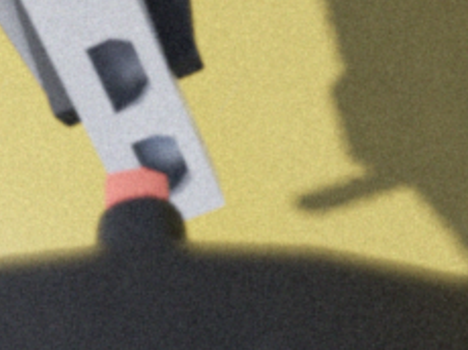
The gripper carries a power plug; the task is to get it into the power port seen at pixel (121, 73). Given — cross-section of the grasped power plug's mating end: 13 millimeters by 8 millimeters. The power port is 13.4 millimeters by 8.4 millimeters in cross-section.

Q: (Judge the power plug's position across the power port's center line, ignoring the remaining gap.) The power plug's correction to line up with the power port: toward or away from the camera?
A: Toward
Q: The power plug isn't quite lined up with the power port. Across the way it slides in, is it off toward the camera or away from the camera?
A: away
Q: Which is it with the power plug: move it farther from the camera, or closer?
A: Move it closer to the camera, 6.2 mm.
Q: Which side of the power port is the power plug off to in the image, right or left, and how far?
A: Right, 3.4 mm
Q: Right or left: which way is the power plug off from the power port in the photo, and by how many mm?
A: Right, 3.4 mm
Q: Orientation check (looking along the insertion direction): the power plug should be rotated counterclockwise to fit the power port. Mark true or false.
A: True
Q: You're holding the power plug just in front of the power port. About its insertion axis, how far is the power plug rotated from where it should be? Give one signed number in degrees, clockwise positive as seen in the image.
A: +12°
